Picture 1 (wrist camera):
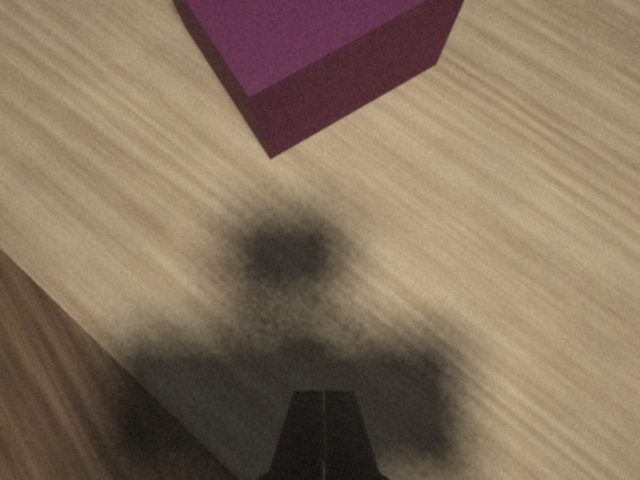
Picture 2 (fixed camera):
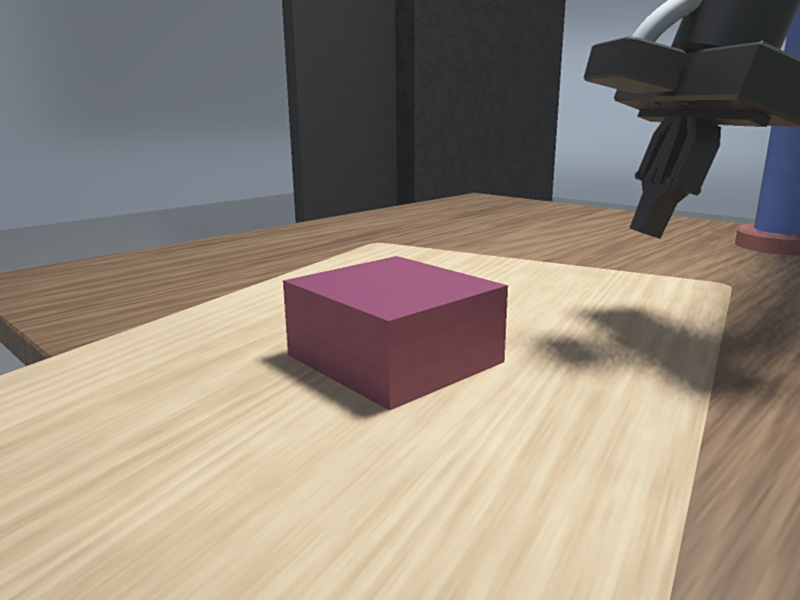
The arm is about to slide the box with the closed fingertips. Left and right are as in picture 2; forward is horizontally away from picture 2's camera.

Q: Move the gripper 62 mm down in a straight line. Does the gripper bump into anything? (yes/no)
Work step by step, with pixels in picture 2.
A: Path of the gripper's tip: (644, 233) to (634, 317)
Height above the table: 77 mm to 15 mm
Nothing is in the way.
Answer: no
